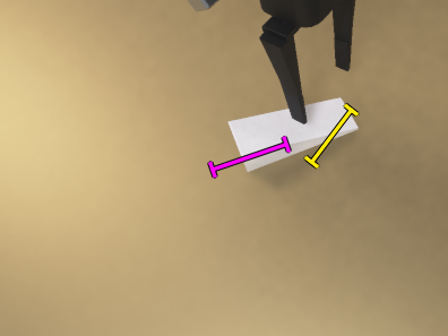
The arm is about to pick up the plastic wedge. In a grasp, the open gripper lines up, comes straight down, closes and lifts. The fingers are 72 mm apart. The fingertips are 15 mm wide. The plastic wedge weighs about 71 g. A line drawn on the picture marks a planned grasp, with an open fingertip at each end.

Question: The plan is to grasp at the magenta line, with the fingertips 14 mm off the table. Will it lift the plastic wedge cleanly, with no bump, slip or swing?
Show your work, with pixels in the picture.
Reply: Open fingertips: (212, 169) and (286, 144)
Way in: a finger hits the plastic wedge at (287, 145).
Answer: No
